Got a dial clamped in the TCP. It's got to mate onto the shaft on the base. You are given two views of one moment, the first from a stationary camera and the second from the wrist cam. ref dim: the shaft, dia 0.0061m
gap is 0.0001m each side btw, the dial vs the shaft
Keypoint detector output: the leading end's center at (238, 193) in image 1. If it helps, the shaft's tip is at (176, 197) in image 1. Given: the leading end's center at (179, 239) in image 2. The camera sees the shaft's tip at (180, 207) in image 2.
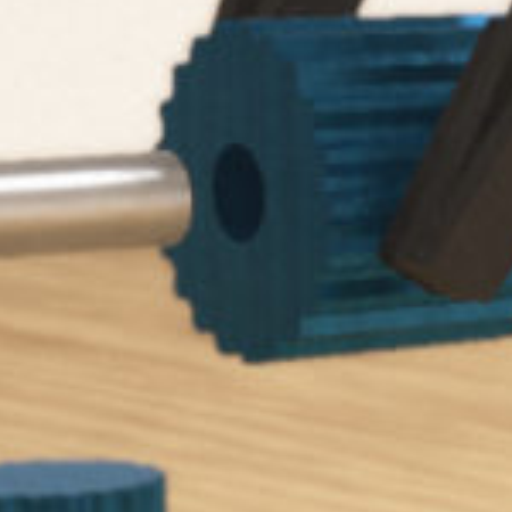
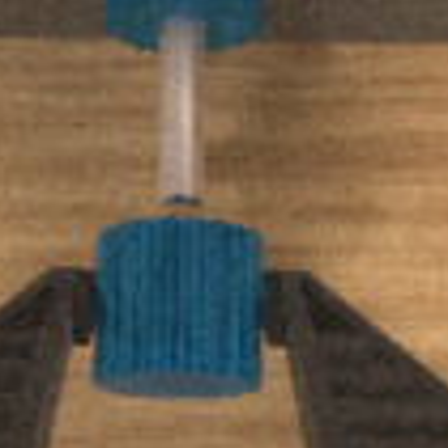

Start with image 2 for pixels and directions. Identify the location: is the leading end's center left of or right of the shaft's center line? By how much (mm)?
0 mm
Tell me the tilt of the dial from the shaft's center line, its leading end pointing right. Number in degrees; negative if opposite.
0
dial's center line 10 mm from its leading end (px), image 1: (370, 184)
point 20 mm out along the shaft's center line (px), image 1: (440, 179)
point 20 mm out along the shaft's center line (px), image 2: (177, 354)
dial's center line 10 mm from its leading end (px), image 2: (178, 313)
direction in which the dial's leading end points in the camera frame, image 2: [0.02, -0.98, 0.21]
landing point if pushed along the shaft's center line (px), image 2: (180, 207)
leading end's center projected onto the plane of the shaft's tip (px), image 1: (176, 197)
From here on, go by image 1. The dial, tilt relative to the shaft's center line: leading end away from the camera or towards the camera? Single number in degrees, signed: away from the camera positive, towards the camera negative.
0
